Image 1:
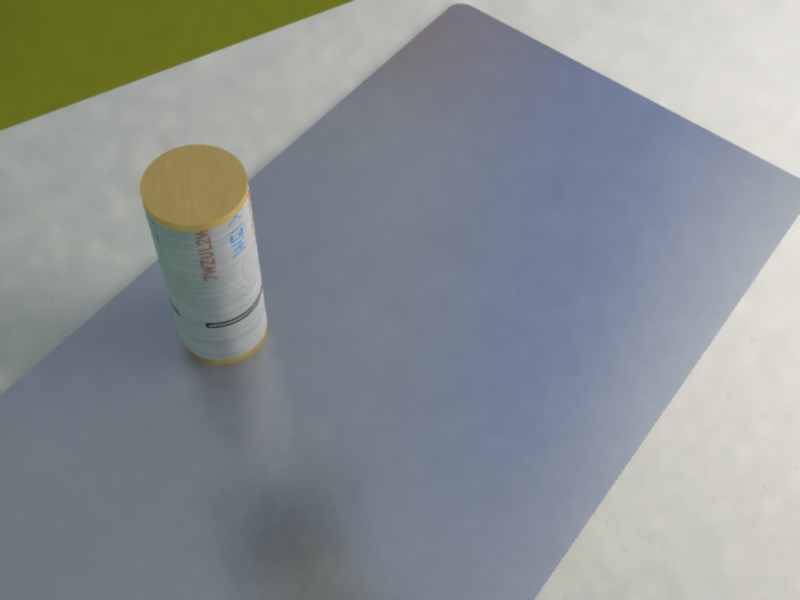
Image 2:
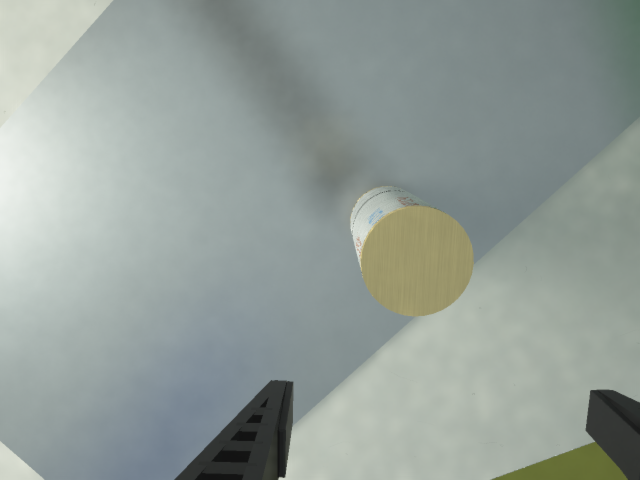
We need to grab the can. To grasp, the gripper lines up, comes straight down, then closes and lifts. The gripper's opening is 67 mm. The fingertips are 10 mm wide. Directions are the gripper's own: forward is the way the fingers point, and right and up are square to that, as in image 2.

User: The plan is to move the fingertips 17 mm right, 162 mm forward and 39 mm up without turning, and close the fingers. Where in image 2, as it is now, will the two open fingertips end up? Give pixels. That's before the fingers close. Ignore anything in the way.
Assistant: (348, 184) and (476, 187)

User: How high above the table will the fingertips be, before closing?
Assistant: 99 mm

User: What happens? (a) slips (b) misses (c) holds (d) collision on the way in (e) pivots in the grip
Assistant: a

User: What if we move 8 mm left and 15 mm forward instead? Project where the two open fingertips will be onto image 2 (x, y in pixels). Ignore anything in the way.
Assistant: (264, 371) and (524, 379)

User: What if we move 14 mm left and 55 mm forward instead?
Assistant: (262, 320) and (462, 325)
